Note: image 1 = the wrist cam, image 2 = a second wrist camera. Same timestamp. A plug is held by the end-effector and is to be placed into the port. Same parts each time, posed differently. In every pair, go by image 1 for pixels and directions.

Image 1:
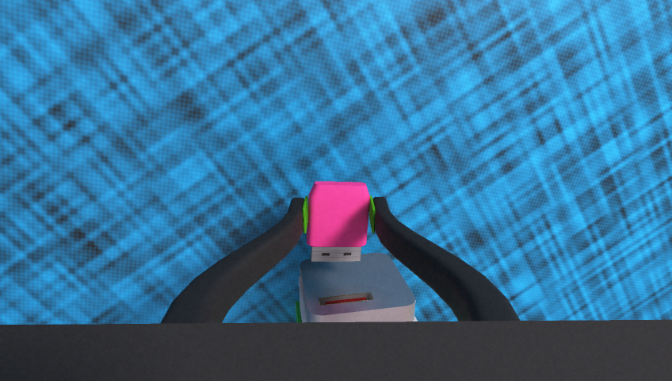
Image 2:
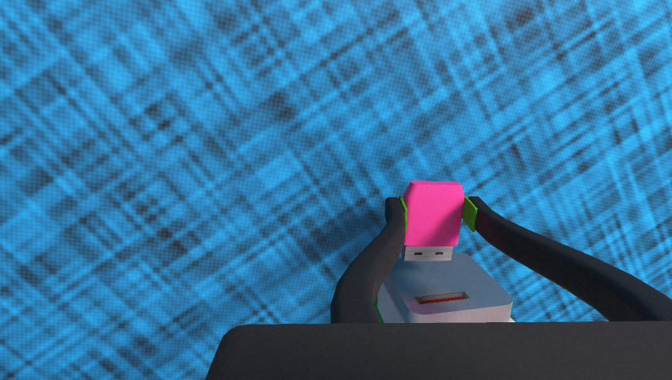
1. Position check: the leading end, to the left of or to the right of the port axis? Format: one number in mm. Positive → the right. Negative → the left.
-5

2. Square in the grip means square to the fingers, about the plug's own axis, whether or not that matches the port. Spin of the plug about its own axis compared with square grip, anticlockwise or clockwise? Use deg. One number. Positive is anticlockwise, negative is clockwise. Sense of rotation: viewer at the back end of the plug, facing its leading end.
+9

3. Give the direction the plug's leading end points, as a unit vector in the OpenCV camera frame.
[-0.06, 0.96, 0.27]

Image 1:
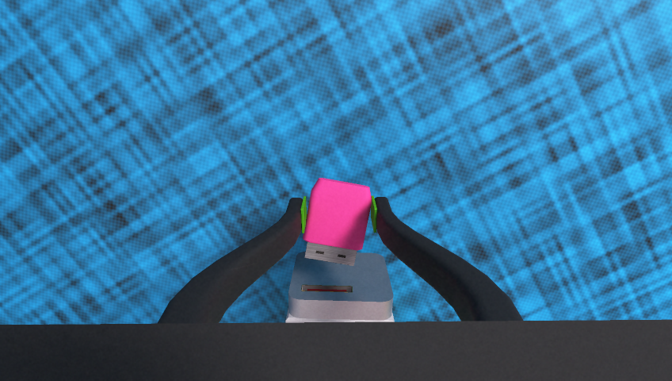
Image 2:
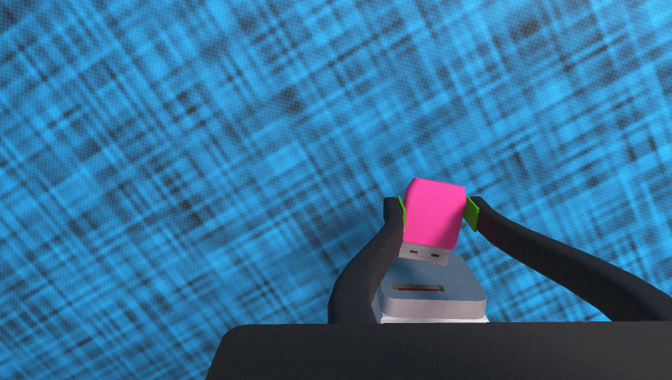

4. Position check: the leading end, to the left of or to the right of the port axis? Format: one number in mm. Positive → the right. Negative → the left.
+1

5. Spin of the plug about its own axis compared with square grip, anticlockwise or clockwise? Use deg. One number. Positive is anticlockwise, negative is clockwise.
+3

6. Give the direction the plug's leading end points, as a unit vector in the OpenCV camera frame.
[-0.18, 0.97, 0.15]

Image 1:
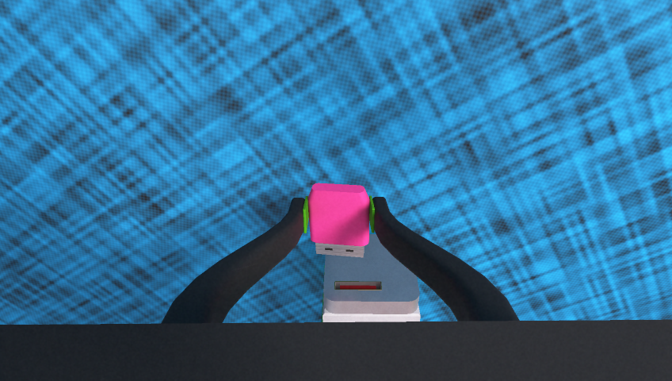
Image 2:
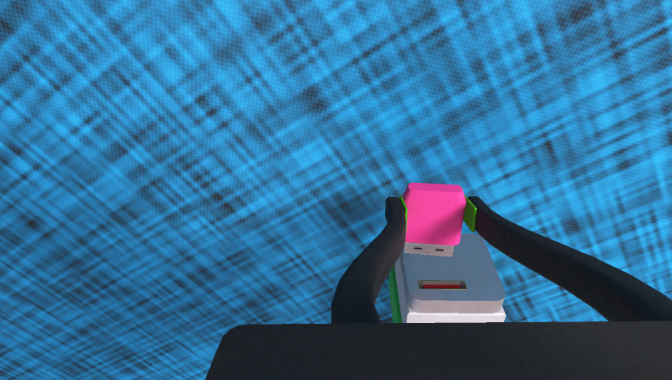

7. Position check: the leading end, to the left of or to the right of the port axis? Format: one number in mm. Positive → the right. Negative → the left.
-9

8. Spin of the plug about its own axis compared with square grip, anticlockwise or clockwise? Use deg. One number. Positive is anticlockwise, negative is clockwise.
-9

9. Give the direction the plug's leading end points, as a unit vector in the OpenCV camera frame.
[0.03, 0.85, 0.52]

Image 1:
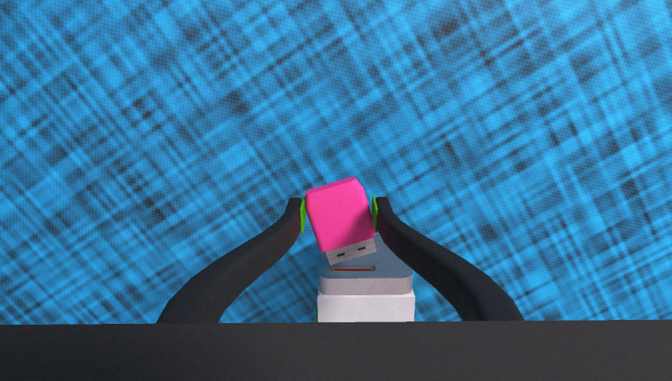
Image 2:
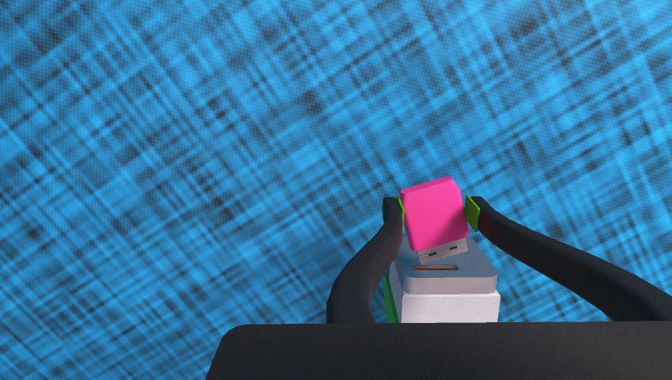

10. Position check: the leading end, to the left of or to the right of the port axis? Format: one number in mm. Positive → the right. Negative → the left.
0

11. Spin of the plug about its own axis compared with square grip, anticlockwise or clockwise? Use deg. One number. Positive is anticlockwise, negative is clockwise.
+4

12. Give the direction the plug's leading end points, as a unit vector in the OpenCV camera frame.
[0.29, 0.90, 0.32]
